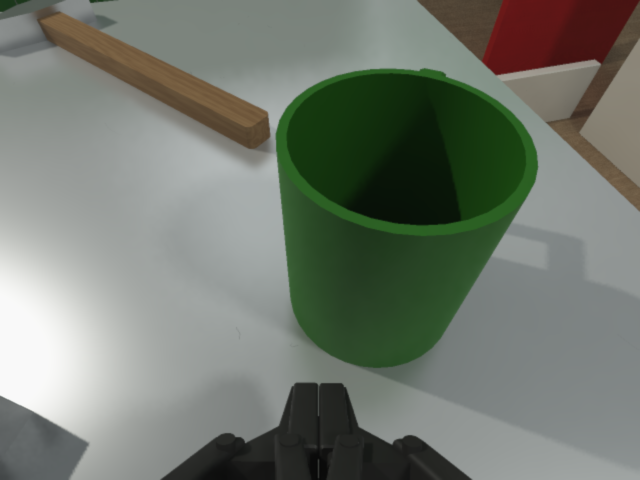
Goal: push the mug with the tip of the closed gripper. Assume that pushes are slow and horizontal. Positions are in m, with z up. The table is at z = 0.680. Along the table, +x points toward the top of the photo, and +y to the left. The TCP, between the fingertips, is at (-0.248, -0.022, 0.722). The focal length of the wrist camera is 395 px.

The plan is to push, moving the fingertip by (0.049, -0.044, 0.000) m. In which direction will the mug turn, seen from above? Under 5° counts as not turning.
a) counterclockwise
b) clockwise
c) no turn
a

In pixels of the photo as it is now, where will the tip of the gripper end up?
(429, 283)
